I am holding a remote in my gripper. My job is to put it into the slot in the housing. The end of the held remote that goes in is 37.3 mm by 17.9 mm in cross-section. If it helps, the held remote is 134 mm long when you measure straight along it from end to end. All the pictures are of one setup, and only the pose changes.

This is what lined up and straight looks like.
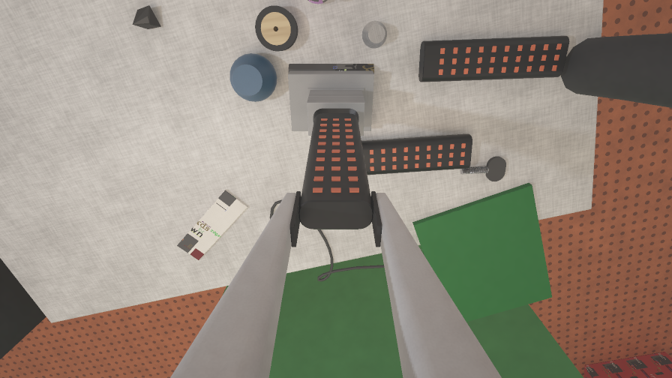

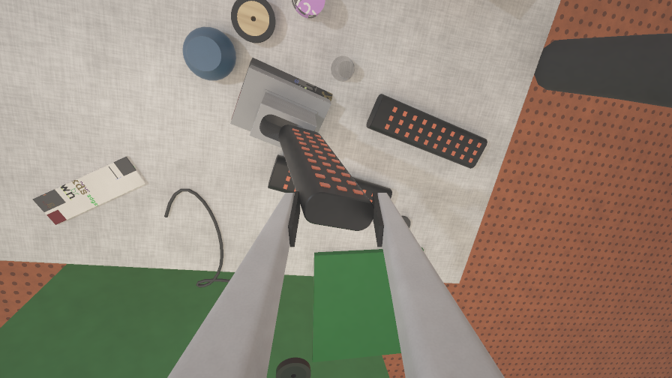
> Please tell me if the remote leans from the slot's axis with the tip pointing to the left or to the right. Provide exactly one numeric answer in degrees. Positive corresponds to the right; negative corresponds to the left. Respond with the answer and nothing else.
-8

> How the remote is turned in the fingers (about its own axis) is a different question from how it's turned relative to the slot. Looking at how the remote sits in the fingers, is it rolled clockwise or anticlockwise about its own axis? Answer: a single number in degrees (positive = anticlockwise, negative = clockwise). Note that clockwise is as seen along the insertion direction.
-19

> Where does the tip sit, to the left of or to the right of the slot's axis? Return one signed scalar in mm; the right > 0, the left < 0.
15

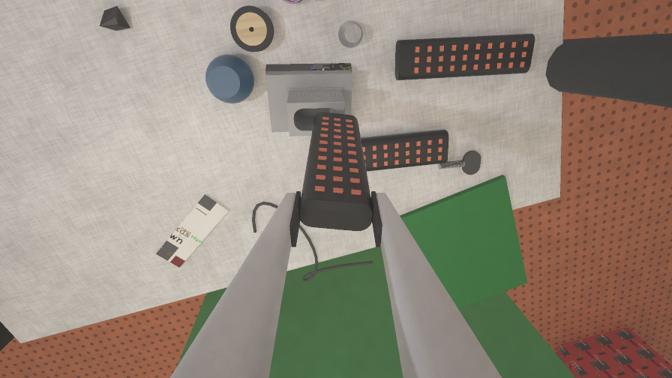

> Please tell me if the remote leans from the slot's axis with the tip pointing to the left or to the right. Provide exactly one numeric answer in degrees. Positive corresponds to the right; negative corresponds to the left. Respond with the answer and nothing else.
5

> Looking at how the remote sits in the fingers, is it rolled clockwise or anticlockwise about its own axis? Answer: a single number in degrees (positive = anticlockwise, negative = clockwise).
-6

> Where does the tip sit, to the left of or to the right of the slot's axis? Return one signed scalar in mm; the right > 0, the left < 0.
16

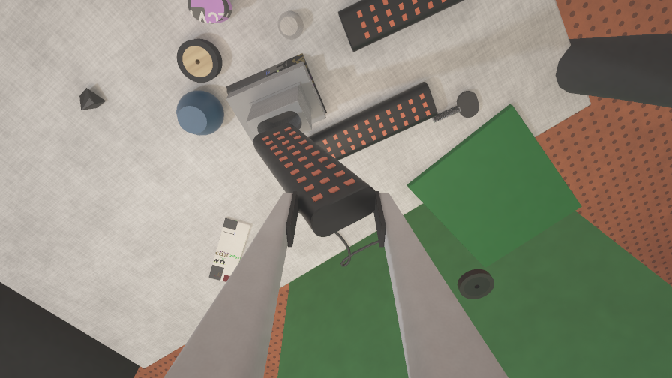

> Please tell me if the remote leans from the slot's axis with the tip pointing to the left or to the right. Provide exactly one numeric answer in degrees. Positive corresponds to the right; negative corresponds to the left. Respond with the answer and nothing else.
-17

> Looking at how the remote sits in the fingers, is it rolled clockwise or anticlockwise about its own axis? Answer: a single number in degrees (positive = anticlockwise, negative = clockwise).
16

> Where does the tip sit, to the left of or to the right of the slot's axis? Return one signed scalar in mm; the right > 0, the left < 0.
-2

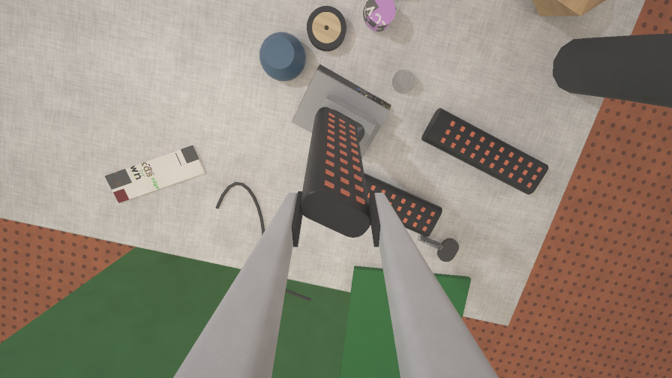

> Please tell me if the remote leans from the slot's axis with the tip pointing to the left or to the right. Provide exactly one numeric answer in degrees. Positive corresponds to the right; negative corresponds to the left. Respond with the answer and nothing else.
-2

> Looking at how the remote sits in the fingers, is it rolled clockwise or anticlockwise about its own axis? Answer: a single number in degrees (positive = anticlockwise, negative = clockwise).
-30

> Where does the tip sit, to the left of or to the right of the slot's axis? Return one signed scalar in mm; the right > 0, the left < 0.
-6

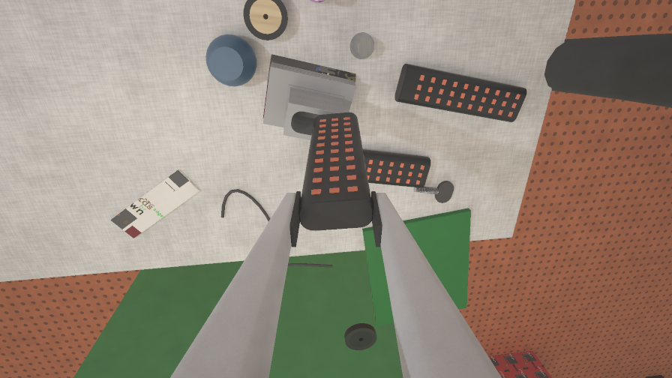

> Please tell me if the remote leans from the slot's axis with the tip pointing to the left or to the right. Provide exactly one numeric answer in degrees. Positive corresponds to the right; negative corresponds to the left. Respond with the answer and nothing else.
4

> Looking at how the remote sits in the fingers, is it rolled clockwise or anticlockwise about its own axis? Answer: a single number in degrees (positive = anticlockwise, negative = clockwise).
5

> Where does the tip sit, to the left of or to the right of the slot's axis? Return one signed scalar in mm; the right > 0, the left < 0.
19

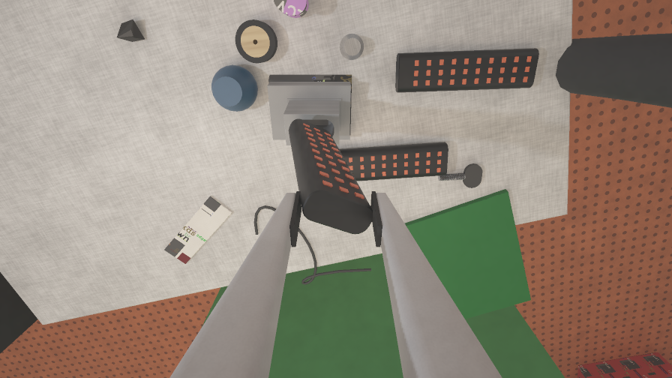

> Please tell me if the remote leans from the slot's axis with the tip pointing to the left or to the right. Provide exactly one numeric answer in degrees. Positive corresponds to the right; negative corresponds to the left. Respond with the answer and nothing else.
-9

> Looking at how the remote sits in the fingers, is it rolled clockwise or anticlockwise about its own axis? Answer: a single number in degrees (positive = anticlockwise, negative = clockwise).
-26

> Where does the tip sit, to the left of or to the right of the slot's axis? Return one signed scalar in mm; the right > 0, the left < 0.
-1

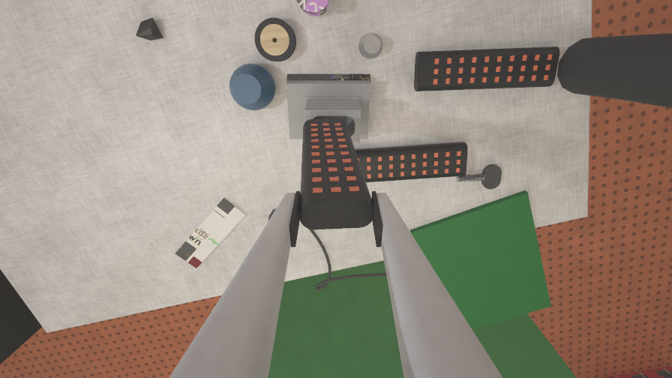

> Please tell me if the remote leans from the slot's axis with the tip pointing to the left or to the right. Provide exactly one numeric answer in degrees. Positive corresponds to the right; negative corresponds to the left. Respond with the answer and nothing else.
-4

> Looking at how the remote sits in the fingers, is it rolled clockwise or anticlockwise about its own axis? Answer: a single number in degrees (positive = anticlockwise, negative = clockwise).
0

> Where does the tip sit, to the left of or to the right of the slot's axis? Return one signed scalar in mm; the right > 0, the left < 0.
-7
